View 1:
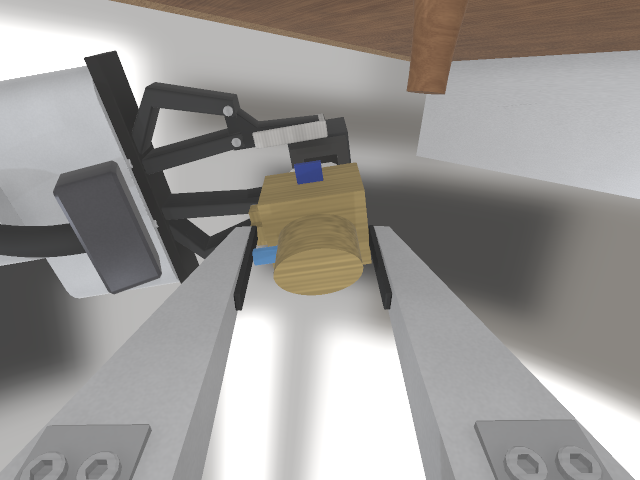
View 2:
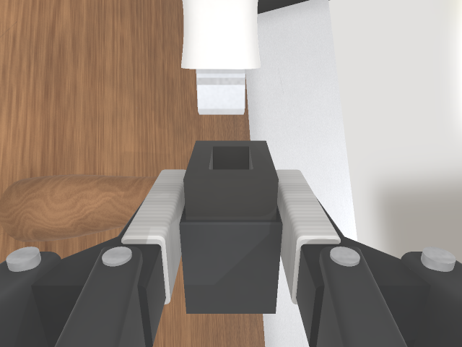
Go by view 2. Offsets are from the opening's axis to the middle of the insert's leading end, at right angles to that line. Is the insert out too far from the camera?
No
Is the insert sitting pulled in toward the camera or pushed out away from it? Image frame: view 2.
Pulled in toward the camera, 2.6 mm.
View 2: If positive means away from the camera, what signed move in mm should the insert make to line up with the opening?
+2.6 mm
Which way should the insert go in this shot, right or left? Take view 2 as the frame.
It should go right.
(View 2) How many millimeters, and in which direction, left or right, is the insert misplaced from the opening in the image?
2.2 mm, left
